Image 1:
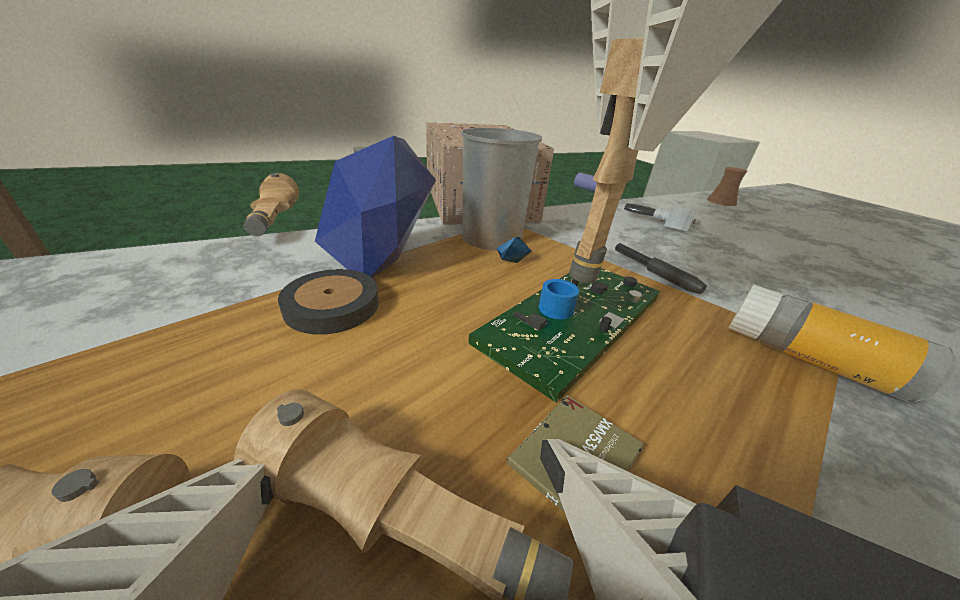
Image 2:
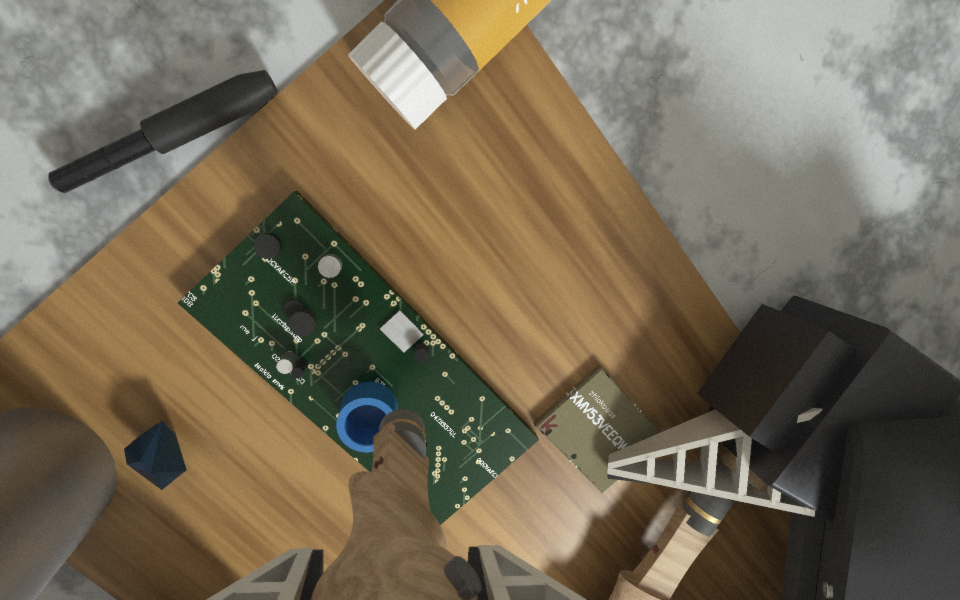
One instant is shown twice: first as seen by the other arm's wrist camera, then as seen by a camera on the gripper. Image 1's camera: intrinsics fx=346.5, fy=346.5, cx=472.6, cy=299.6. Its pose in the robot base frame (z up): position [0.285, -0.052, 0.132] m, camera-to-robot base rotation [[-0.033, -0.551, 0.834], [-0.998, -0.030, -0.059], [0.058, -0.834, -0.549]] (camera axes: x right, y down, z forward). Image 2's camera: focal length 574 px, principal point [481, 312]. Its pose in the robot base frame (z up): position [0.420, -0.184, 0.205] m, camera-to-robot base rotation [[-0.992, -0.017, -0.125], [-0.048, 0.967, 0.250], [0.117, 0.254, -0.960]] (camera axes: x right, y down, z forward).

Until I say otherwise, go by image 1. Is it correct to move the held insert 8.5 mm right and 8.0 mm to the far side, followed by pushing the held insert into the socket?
No. That move goes the wrong way. Tilt the held insert's tail end 2° left, pivoting on its tip. Move the held insert 8.5 mm left and 8.0 mm to the far side. Then push it straight in.
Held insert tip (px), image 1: [582, 276]
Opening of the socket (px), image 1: [560, 287]
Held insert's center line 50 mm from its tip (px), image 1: [618, 160]
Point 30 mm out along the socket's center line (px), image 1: [573, 231]
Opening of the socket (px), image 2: [366, 425]
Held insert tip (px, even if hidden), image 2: [402, 429]
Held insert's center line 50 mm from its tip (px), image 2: [398, 534]
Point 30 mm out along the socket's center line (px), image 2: [358, 478]
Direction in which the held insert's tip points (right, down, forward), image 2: [-0.12, -0.21, 0.97]
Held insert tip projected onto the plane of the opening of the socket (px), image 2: [402, 410]
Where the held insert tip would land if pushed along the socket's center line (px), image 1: [576, 299]
